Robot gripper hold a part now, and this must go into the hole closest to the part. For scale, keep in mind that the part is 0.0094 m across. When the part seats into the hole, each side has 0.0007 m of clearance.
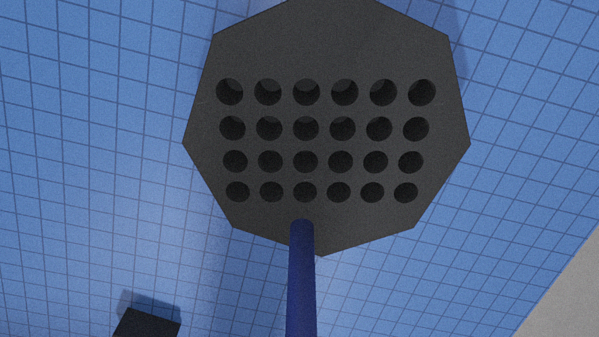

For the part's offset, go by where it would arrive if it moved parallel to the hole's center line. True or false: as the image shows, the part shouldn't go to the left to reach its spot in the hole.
True

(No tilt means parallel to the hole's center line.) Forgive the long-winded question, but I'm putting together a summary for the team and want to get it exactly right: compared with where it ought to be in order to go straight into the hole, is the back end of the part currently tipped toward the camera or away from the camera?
Away

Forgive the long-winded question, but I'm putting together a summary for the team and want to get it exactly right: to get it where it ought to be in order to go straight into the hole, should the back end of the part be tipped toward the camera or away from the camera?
Toward

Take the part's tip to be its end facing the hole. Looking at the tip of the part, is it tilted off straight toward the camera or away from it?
Toward

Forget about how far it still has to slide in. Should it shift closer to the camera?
Yes

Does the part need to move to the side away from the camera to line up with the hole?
No

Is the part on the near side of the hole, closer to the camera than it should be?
No
